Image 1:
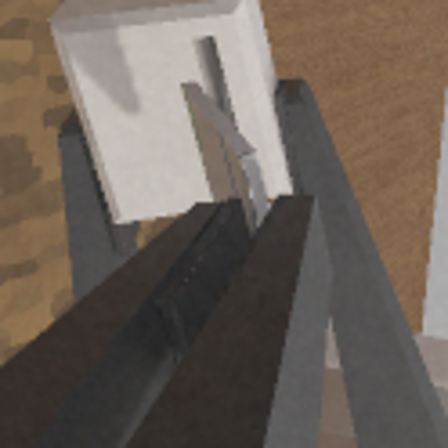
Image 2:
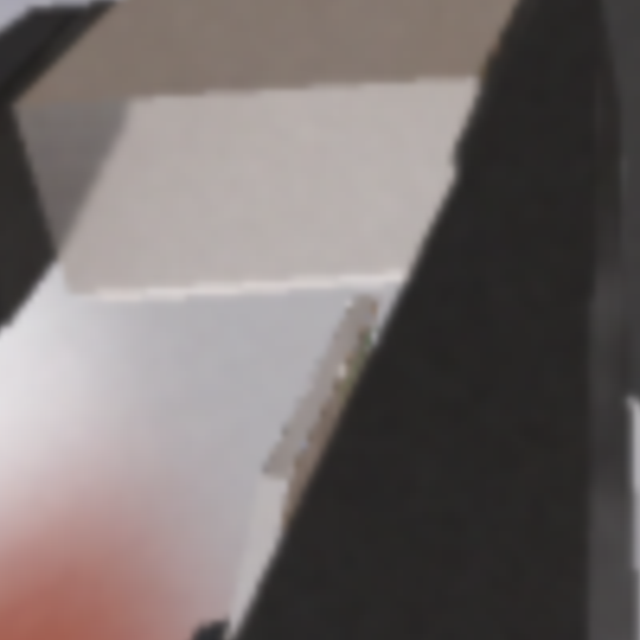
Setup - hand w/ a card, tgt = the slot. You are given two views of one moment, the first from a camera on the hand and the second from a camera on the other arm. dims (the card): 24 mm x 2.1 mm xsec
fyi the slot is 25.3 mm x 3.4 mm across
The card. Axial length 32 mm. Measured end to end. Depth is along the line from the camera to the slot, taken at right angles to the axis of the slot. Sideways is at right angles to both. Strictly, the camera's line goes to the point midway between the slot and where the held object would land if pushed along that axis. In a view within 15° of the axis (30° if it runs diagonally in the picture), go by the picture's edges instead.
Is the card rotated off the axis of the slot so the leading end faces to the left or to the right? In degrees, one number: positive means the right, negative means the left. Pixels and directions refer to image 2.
18
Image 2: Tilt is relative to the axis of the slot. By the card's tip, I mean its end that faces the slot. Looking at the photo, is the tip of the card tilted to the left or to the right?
To the right.
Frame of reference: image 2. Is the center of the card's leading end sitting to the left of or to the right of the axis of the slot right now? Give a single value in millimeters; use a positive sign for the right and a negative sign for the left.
0.0
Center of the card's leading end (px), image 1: (208, 156)
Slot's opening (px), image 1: (222, 109)
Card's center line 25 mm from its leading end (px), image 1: (255, 219)
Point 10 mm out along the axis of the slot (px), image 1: (215, 133)
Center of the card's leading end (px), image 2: (325, 377)
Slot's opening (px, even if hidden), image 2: (277, 174)
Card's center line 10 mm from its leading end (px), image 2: (304, 476)
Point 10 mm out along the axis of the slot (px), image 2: (303, 286)
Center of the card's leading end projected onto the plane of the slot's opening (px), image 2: (277, 173)
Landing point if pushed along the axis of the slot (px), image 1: (222, 109)
